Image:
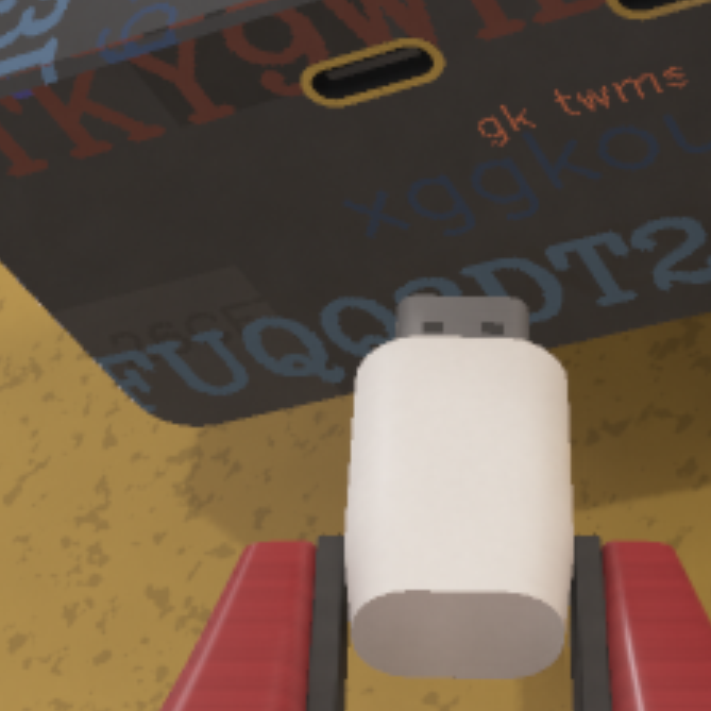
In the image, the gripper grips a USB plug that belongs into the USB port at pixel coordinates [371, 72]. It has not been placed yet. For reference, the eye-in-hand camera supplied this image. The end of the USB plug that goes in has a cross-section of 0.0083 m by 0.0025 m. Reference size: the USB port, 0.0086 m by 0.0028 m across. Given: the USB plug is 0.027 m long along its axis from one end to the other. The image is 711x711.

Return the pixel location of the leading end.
[462, 309]

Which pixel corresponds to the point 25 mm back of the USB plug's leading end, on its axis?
[458, 601]

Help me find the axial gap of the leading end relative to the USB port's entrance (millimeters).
13.7 mm

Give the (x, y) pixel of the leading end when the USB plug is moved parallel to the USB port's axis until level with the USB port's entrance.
[478, 148]

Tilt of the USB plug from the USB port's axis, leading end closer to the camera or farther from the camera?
Farther

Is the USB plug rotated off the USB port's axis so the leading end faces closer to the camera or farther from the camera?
Farther

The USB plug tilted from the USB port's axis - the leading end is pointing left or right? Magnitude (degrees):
Left, 3°

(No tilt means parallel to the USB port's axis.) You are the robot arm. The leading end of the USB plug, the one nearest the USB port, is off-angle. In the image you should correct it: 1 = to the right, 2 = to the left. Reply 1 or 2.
1

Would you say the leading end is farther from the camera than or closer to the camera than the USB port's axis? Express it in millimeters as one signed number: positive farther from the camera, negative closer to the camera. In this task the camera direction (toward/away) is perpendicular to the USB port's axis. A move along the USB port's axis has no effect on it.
6.0

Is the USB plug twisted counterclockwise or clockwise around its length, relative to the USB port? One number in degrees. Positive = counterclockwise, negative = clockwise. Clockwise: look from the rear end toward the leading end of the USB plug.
-26

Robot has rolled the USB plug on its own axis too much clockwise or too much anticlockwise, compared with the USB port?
clockwise

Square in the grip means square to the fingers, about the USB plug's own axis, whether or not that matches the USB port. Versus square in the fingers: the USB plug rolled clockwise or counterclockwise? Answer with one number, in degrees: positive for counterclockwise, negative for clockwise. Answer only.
-1

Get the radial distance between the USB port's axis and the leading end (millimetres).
9.6 mm

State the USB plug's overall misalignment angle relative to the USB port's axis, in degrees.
12°
